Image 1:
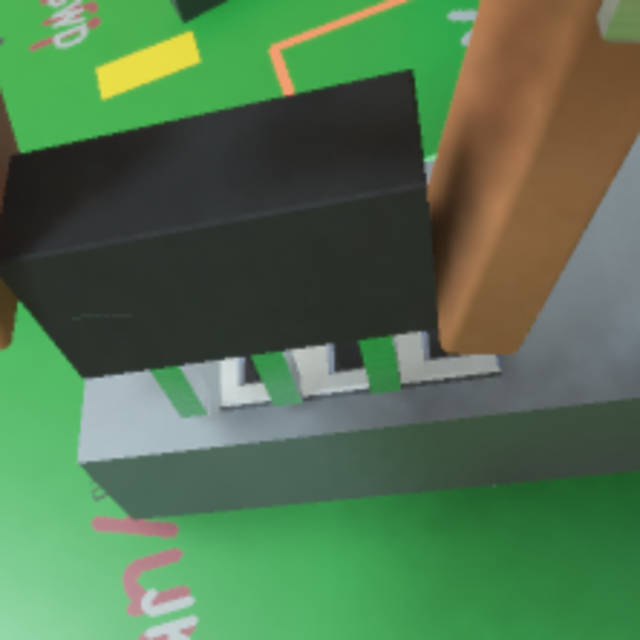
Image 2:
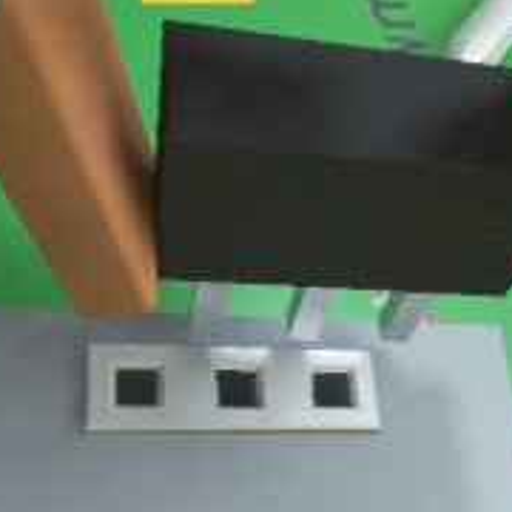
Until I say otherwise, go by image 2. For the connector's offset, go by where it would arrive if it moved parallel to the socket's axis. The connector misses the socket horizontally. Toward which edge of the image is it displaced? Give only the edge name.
right
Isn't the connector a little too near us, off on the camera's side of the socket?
No
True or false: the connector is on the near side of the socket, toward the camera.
False
